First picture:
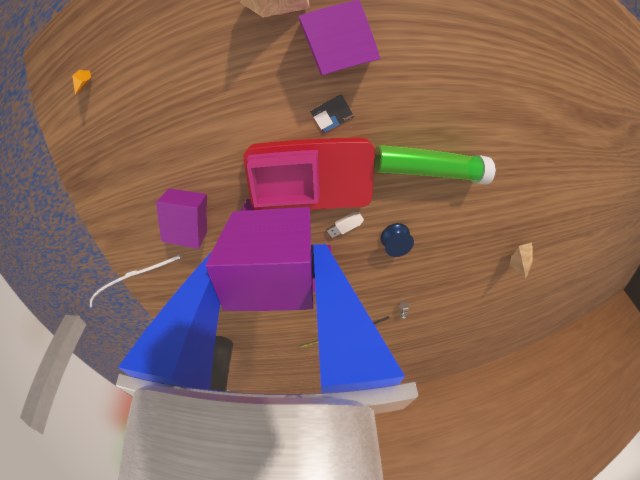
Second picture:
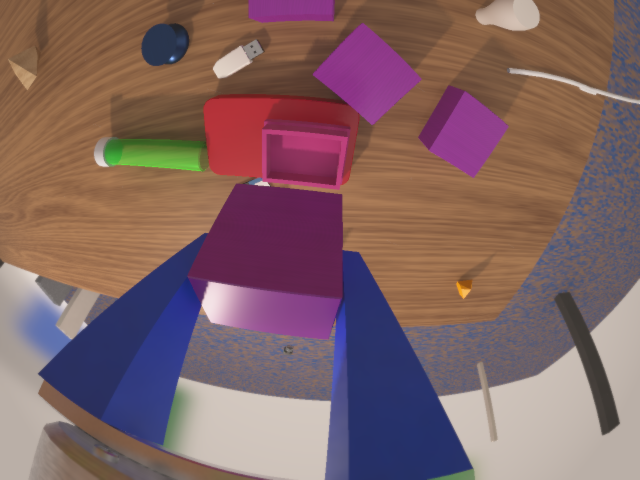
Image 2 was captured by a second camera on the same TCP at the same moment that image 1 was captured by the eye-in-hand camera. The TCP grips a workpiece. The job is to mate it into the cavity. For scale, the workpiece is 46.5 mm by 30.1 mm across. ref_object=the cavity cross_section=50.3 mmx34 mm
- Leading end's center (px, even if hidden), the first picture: [273, 230]
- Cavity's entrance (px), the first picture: [283, 184]
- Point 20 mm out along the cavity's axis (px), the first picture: [281, 194]
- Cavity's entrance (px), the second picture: [302, 159]
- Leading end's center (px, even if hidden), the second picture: [287, 214]
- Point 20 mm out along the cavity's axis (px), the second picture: [298, 172]
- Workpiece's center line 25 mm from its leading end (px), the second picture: [277, 254]
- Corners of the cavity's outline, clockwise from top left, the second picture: [266, 133], [342, 141], [335, 185], [266, 178]
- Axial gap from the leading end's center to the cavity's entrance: 6.67 cm
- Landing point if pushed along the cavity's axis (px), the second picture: [304, 158]
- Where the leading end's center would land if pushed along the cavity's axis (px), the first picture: [281, 185]
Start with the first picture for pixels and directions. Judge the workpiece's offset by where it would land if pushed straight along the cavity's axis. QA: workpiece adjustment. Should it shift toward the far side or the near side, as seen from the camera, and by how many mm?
Near side, 1.4 mm
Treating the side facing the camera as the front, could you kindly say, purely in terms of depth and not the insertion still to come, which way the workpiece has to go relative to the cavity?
Toward the front
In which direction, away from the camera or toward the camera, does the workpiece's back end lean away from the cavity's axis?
Toward
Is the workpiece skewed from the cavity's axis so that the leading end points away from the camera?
Yes
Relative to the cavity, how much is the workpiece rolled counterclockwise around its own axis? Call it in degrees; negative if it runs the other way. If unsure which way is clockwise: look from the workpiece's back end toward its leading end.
-0.3
